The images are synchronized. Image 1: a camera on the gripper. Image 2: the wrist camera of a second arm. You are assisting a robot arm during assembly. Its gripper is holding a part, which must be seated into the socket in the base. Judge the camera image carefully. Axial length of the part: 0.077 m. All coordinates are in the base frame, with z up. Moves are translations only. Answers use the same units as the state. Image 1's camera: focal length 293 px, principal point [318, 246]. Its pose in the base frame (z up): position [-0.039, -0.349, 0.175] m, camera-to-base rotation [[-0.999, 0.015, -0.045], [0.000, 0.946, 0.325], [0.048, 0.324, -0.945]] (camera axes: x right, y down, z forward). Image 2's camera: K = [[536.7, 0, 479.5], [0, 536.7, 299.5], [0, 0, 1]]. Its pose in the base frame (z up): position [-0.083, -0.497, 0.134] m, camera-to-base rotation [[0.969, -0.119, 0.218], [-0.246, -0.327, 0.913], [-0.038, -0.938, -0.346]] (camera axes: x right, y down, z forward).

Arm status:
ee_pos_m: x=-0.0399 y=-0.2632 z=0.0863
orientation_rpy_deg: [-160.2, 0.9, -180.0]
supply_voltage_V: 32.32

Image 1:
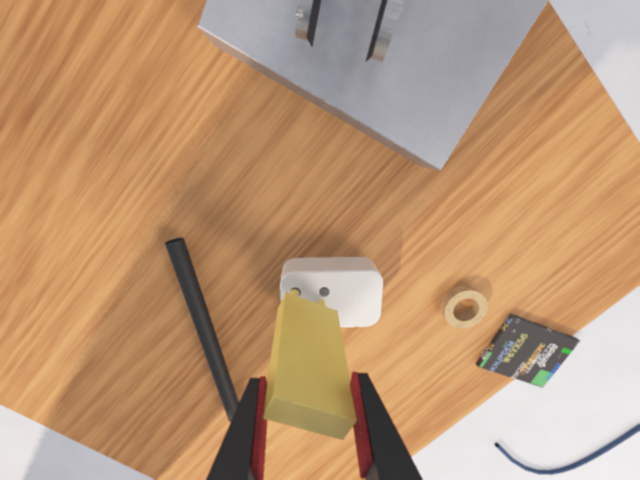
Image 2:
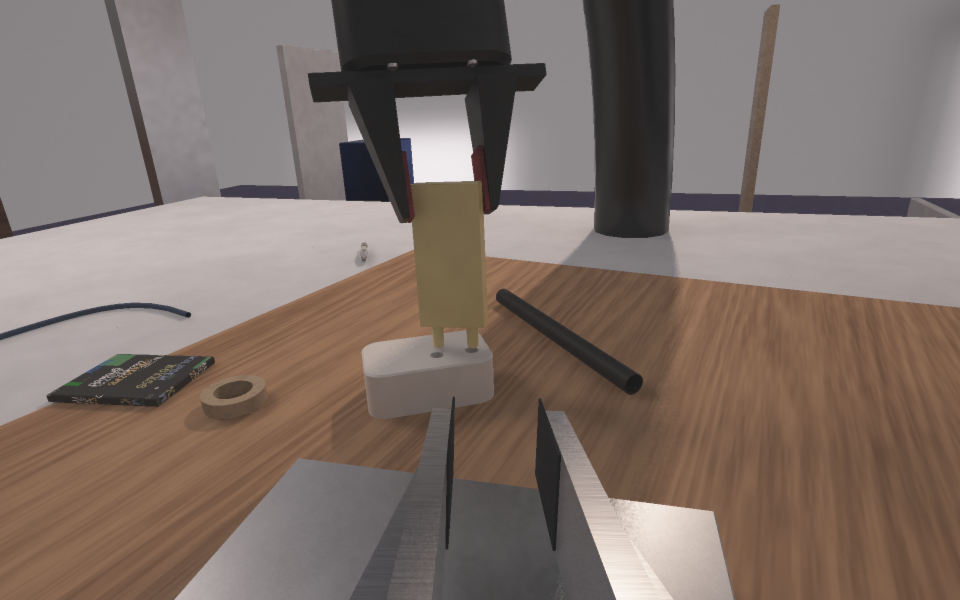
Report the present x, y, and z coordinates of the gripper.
x=-0.0399 y=-0.2632 z=0.0863
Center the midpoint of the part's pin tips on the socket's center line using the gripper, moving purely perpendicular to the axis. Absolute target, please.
x=-0.0411 y=-0.2658 z=0.0863
